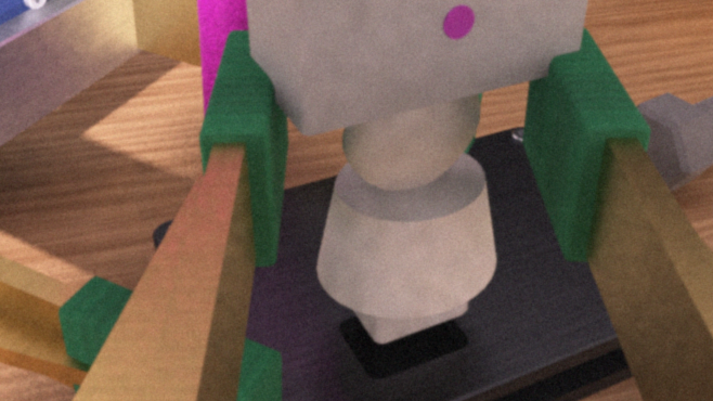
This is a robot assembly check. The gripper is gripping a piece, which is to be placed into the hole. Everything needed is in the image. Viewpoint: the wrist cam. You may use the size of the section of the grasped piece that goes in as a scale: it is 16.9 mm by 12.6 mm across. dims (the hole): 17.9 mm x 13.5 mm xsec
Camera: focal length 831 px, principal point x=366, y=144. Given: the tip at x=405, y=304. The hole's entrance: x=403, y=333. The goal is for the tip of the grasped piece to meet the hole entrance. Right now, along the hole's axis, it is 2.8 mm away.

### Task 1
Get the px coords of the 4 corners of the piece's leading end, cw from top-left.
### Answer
x=344, y=296, x=429, y=267, x=467, y=312, x=377, y=345
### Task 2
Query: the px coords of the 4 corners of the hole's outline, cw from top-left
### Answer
x=334, y=323, x=430, y=290, x=473, y=344, x=372, y=382
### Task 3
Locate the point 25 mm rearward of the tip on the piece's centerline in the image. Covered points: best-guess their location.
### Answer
x=411, y=177
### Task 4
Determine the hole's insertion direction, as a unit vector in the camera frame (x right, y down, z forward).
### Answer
[-0.01, 0.84, 0.54]
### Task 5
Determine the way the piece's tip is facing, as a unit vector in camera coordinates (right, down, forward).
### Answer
[-0.01, 0.84, 0.54]
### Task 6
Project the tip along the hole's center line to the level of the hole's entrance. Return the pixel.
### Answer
x=404, y=317
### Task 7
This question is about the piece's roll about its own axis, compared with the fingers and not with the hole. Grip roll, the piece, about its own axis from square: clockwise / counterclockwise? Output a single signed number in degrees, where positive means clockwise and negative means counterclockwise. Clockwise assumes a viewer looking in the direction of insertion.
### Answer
-25.0
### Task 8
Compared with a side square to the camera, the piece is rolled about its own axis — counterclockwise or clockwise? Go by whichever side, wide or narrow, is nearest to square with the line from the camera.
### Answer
Counterclockwise
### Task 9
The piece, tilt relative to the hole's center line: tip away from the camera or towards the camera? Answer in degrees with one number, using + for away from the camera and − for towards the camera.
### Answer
0.2
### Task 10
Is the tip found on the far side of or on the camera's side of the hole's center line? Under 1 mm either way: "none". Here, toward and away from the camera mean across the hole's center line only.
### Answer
Far side
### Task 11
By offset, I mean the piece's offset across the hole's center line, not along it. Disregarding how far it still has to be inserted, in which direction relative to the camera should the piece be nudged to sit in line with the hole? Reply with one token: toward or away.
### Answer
toward
